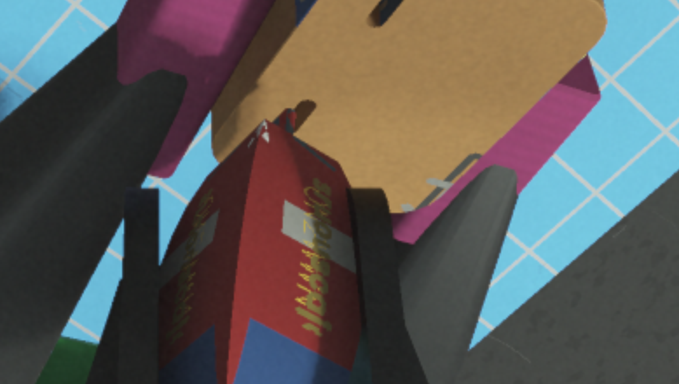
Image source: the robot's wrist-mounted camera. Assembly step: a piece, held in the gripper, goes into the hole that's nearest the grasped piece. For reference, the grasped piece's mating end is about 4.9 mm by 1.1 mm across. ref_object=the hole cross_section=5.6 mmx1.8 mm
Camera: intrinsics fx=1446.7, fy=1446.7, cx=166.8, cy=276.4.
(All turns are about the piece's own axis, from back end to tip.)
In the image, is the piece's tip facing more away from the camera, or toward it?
away
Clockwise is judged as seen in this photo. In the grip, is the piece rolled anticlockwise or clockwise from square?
clockwise
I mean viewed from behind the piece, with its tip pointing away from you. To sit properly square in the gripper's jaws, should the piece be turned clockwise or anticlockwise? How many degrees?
33 deg anticlockwise
